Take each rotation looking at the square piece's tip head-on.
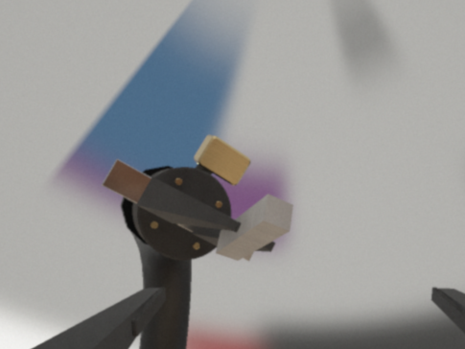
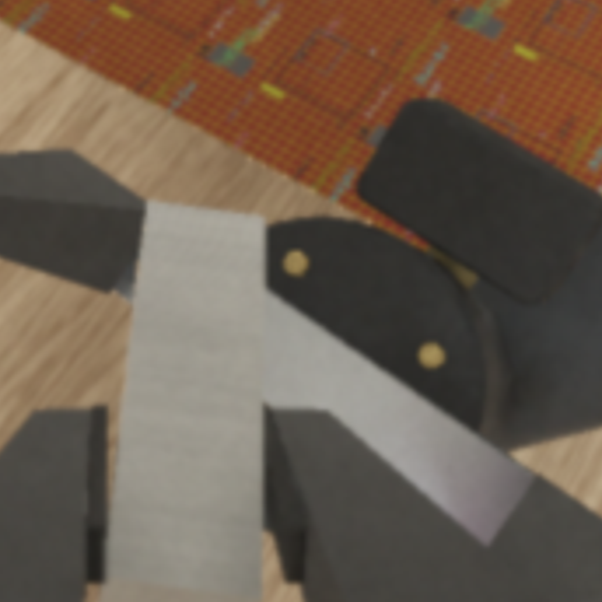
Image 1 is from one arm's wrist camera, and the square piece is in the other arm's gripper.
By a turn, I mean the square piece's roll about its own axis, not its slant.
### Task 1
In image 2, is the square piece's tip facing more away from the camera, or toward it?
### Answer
away
